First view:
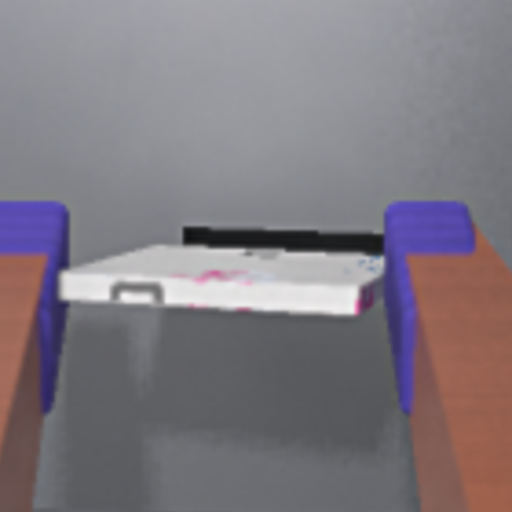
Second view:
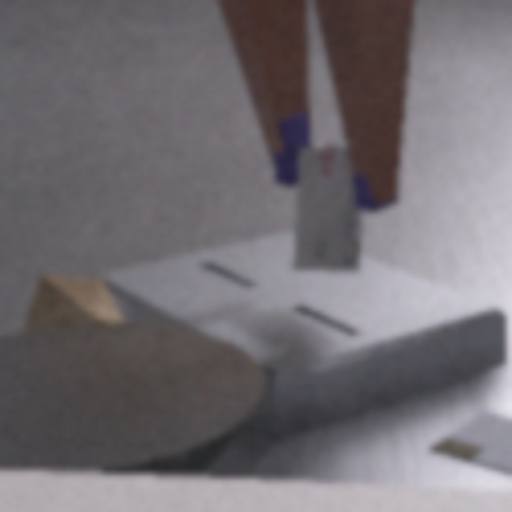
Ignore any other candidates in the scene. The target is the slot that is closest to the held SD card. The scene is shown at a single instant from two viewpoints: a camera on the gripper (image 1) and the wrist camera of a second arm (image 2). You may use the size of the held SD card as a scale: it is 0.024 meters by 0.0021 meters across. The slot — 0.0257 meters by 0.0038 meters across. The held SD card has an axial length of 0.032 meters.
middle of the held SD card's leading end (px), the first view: (281, 262)
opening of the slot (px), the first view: (311, 249)
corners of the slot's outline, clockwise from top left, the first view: (182, 226), (442, 235), (440, 272), (181, 263)
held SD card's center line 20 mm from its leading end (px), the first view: (236, 280)
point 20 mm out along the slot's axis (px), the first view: (321, 325)
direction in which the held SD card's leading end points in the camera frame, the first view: [0.21, 0.06, 0.97]
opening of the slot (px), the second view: (325, 320)
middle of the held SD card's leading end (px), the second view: (325, 271)
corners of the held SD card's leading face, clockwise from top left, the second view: (293, 269), (353, 272), (359, 272), (299, 270)
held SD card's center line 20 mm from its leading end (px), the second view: (329, 192)
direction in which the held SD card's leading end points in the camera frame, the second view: [-0.06, 0.99, -0.09]
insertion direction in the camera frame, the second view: [0.02, 0.97, 0.24]
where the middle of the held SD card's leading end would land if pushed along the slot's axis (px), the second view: (326, 313)
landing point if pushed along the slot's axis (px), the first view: (278, 222)
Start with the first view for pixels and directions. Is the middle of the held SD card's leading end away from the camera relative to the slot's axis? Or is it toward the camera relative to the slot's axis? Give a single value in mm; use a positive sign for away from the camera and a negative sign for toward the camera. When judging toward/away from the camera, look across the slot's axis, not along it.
-3.1
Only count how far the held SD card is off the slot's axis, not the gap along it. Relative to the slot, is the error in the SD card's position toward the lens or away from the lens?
Toward the lens
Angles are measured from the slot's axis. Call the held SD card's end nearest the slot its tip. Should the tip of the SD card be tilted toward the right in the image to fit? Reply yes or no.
no
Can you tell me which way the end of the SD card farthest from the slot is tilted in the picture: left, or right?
Left
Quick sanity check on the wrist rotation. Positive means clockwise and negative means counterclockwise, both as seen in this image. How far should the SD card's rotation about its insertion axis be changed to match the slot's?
2°
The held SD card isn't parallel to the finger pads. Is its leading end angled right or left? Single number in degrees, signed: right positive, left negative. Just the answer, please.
12
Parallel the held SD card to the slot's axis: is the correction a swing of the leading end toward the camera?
yes
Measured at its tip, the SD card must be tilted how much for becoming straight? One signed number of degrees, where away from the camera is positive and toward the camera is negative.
-17°
